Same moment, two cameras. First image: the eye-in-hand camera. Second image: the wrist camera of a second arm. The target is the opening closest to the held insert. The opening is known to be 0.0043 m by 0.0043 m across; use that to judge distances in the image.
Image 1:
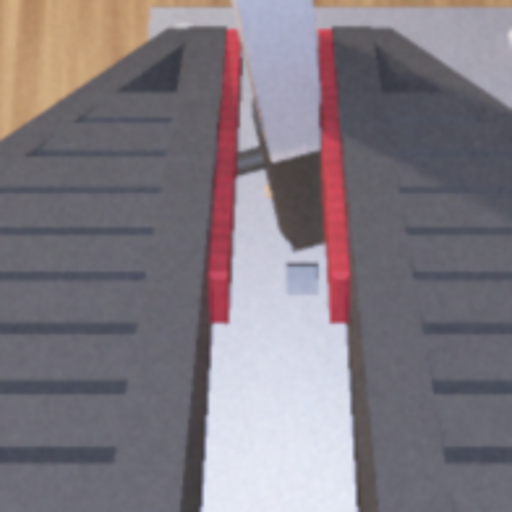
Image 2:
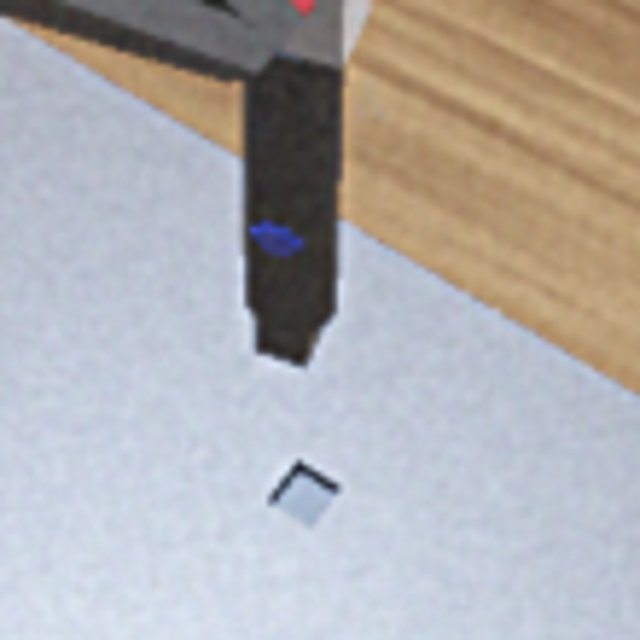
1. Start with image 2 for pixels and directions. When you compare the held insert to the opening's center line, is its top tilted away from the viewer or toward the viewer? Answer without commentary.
away

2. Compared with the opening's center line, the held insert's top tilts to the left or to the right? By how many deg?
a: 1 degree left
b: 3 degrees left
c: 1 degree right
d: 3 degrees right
d

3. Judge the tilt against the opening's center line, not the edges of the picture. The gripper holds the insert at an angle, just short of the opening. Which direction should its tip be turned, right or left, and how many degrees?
Right, 3 degrees

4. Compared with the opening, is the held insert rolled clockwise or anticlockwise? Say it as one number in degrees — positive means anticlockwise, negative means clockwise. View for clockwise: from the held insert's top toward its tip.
15

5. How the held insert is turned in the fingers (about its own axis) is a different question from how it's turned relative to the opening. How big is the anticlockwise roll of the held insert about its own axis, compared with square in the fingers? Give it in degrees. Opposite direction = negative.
15

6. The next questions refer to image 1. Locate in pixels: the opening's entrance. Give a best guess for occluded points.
[302, 279]

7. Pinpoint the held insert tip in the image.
[305, 232]

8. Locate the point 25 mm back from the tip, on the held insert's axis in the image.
[293, 161]

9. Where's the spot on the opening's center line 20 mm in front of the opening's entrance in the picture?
[305, 241]

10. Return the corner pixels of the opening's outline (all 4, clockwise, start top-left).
[285, 262], [318, 262], [318, 295], [285, 295]

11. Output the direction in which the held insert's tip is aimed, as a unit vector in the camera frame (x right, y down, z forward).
[0.06, 0.43, 0.90]

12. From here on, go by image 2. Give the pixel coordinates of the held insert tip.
[290, 340]

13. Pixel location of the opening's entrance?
[304, 494]

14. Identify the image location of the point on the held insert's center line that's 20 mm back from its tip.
[291, 184]

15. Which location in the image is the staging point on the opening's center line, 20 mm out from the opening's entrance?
[293, 372]

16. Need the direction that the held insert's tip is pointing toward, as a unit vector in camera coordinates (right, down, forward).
[-0.04, 0.58, 0.81]

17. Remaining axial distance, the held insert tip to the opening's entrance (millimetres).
24.5 mm

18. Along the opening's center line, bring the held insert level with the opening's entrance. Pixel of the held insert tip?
[304, 492]

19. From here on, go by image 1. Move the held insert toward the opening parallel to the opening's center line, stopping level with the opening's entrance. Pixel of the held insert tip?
[301, 279]

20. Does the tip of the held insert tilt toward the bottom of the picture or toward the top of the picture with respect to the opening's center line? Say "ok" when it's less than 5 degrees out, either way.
ok
